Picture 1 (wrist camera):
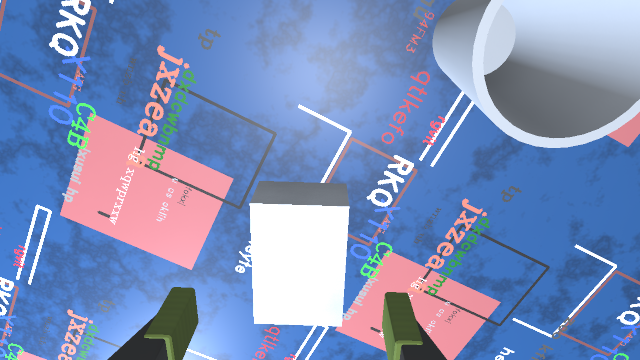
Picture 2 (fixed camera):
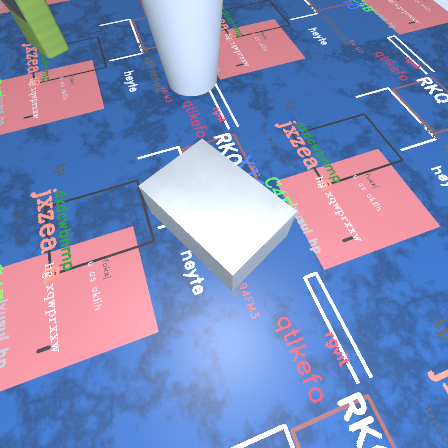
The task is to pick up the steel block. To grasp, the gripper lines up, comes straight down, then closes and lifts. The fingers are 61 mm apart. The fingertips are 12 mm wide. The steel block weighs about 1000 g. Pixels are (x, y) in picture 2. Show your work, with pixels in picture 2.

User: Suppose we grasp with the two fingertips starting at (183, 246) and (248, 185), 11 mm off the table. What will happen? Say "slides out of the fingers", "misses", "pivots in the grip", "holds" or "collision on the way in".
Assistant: Way in: clear.
The fingers overlap it by 21 mm from their tips.
Width at the pads: 52 mm
Once gripped, the pads press on it head-on.
Weight: about 1000 g
Center of mass: (216, 212), 1 mm horizontally from the middle of where it's gripped
The pads can hold that.
Answer: holds
